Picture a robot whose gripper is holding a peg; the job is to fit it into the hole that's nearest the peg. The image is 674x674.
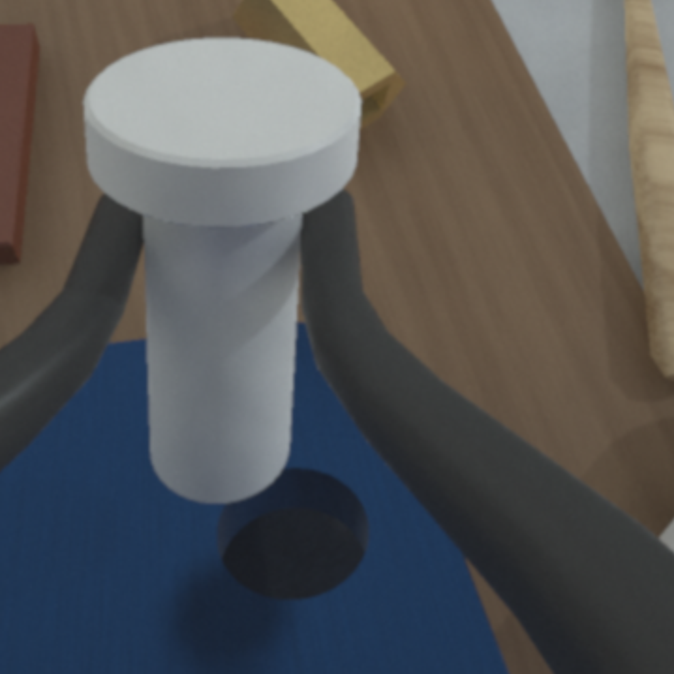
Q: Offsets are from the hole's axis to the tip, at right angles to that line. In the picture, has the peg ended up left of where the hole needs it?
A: Yes

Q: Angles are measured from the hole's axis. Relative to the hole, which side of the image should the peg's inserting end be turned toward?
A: Right

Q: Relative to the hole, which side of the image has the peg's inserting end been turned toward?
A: Left

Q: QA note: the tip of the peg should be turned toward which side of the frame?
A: Right

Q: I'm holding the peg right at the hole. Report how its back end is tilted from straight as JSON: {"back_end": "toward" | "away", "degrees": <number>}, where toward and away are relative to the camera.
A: {"back_end": "toward", "degrees": 3}

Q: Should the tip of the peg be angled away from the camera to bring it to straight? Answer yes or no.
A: no
